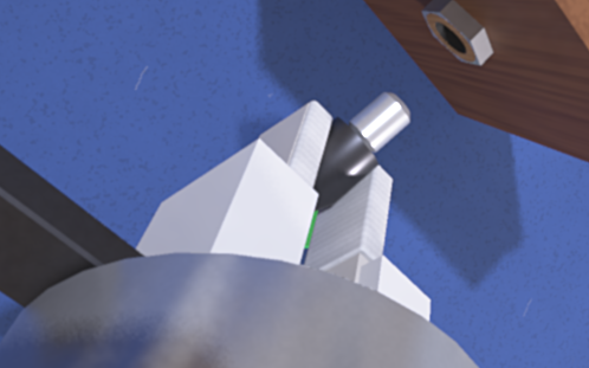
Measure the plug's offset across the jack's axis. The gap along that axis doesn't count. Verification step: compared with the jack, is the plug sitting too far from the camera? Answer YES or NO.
YES
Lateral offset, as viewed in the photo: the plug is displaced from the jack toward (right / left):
Right
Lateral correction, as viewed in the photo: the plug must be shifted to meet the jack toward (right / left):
Left
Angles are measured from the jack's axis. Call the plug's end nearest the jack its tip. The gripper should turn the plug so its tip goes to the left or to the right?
So the tip goes to the left.
